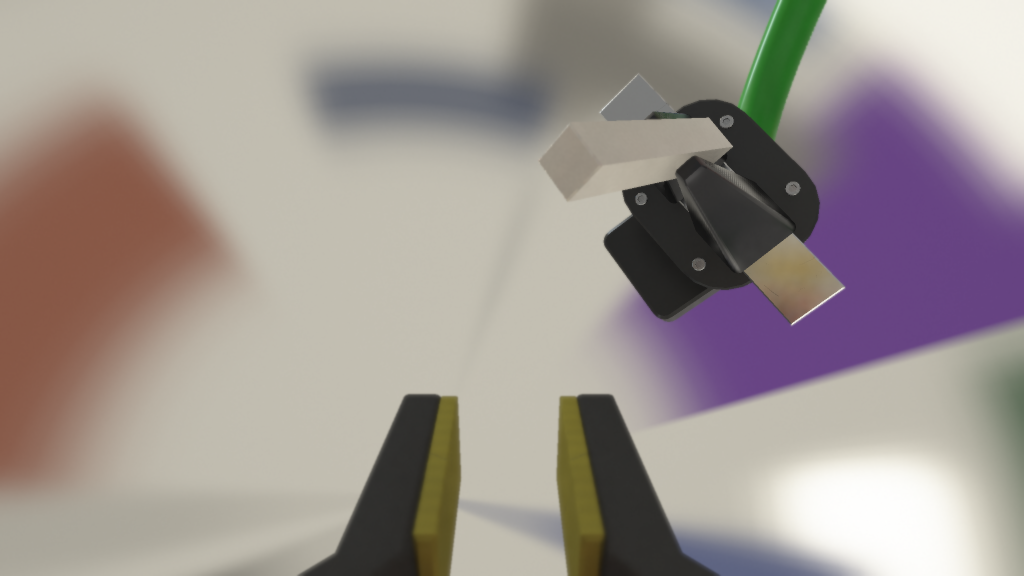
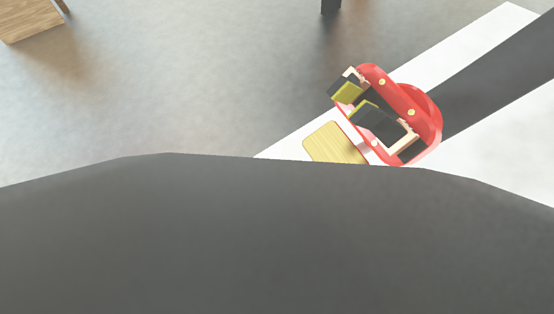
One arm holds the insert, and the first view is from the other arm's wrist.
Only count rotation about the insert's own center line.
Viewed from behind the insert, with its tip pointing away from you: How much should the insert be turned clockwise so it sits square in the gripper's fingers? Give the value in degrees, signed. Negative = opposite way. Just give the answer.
4
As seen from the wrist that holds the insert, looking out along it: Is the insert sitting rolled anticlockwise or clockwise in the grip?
anticlockwise
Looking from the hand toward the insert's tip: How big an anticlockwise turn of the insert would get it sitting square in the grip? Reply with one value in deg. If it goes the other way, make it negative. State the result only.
-4
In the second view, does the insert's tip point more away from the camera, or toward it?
away
